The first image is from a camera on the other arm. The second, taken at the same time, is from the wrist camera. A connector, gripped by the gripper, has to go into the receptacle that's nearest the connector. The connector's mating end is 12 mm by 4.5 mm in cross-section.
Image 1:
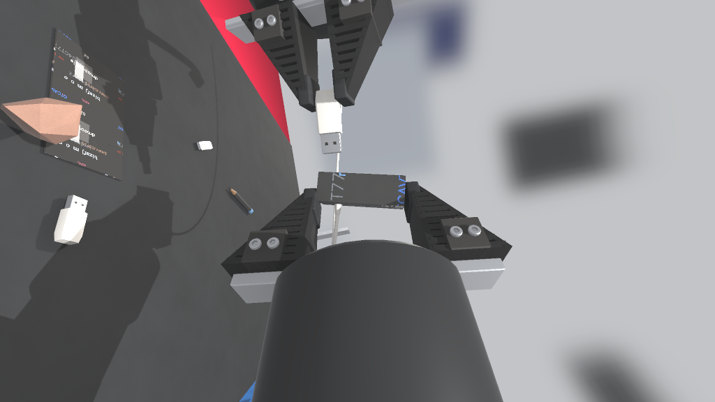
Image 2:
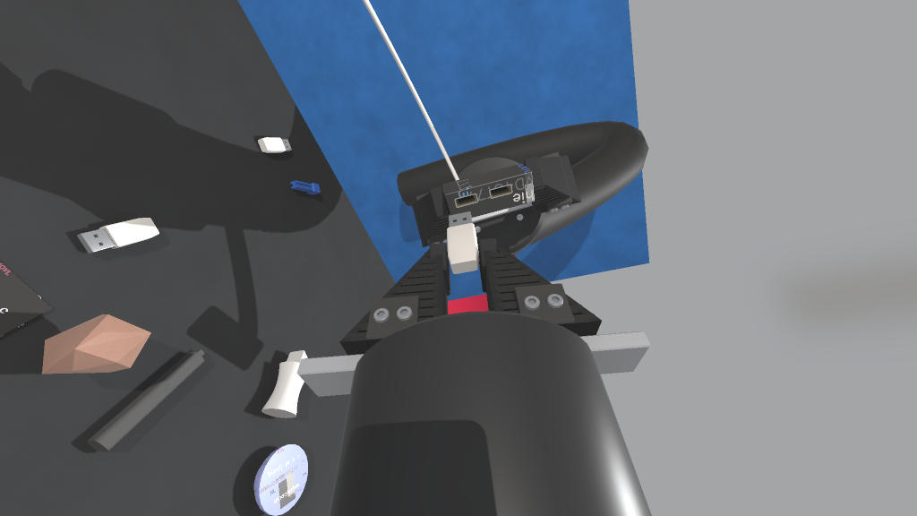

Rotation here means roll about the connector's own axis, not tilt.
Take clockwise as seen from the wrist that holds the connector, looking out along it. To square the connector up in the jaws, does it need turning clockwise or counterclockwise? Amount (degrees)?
8° clockwise
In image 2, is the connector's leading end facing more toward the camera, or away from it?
away
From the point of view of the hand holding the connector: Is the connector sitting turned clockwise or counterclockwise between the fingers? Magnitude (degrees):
8° counterclockwise
